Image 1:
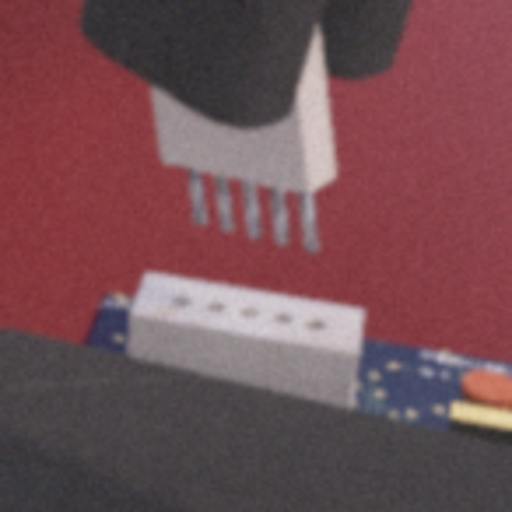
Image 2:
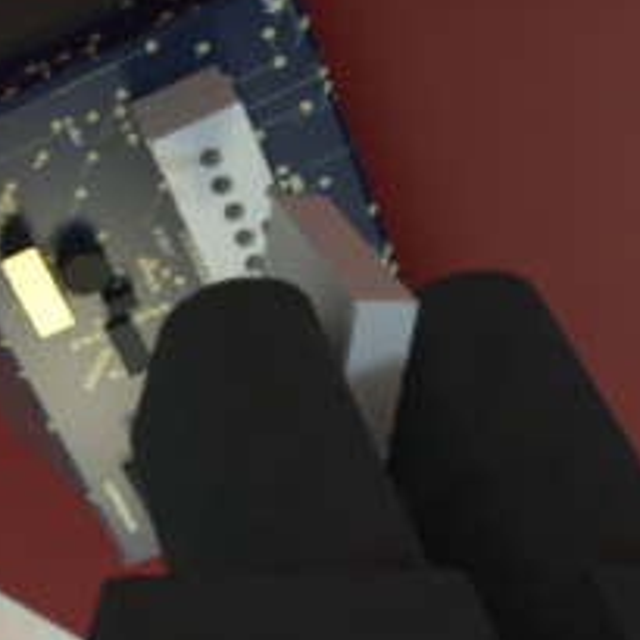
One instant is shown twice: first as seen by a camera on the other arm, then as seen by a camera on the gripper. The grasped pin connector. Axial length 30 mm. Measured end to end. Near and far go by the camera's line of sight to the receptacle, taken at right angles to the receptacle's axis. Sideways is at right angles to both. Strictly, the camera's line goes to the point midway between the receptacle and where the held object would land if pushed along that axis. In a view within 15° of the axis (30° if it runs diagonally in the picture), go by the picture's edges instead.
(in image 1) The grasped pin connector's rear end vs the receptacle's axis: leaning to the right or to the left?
Left

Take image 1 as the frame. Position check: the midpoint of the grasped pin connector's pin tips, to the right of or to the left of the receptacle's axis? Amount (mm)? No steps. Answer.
0.0 mm

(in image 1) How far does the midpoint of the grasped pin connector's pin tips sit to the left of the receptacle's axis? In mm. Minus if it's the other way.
0.0

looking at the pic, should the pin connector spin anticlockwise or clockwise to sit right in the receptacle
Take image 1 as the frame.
anticlockwise

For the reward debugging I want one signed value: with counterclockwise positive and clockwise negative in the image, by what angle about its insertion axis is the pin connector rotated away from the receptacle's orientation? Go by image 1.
-28.3°
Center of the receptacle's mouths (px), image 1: (247, 311)
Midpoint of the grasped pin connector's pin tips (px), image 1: (255, 235)
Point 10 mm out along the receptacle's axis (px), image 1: (256, 226)
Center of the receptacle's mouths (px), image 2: (233, 212)
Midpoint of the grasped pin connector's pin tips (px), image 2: (262, 260)
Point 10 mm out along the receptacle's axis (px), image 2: (265, 267)
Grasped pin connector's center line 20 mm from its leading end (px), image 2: (325, 355)
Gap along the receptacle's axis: 8.9 mm
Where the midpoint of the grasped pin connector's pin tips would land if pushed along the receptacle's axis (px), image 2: (234, 211)
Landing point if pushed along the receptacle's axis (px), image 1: (247, 311)

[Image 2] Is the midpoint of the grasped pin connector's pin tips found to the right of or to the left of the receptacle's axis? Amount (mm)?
Right, 0.1 mm

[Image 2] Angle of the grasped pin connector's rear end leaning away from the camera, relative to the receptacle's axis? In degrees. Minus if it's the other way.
-11.7
